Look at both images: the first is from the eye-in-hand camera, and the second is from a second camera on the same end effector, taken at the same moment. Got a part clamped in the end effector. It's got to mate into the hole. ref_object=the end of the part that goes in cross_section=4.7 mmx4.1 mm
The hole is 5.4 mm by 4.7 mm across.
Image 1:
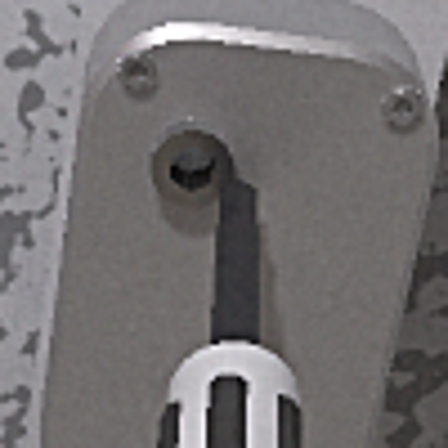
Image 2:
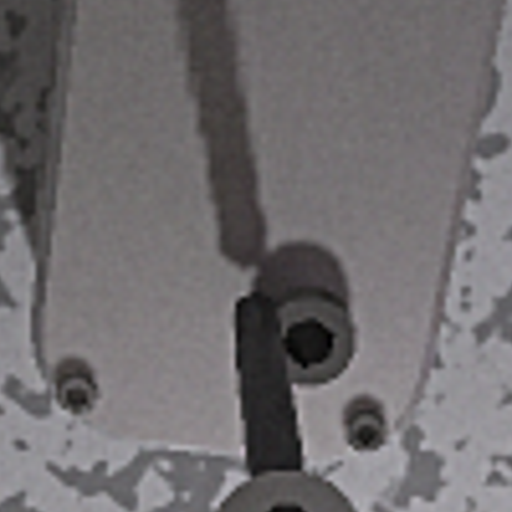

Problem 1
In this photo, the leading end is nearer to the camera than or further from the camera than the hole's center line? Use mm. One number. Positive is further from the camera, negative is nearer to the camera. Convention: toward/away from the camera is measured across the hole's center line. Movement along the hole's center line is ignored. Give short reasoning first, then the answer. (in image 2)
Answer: Image 2: leading end at (255, 312), hole at (308, 343)
Image 1: leading end at (238, 198), hole at (192, 169)
Let g be the gap along the axis, d the offset away from image 2's camera, and s the offset to the right in image 2
s ≈ -4.9 mm
In image 2 it looks -3.3 mm out along the axis: 0.37 g + 0.93 d + 0.03 s = -3.3
In image 1 it looks 3.3 mm out along the axis: 0.37 g - 0.93 d + 0.02 s = 3.3
Solving: g = 0.3 mm, d = -3.5 mm
Answer: -3.5
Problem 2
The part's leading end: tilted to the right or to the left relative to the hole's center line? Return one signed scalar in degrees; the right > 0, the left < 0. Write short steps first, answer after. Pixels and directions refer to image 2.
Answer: Leading end at (255, 312)
30 mm back along its center line: (272, 443)
If it were straight, that would be at (257, 442)
The difference has a component of 14.9 px to the right
At about 11.97 px/mm, that's 14.9 / 11.97 = 1.2 mm
Its tail end leans asin(1.2 / 30) = 2° that way, so its leading end points to the left
Answer: -2
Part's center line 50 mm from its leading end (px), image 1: (233, 415)
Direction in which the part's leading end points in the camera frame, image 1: [0.08, -0.48, 0.87]
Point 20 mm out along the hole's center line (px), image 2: (314, 428)
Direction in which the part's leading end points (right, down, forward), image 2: [-0.01, -0.48, 0.88]
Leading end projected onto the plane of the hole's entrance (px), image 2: (255, 311)
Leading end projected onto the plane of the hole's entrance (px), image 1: (238, 197)
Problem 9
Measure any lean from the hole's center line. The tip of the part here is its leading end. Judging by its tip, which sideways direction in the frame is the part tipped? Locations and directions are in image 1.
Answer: Right
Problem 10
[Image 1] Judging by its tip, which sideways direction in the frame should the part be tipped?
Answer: Left
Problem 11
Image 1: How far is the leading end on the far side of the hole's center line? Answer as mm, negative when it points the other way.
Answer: 3.6
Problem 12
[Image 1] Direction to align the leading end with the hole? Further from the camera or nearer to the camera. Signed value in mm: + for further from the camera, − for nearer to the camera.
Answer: -3.6
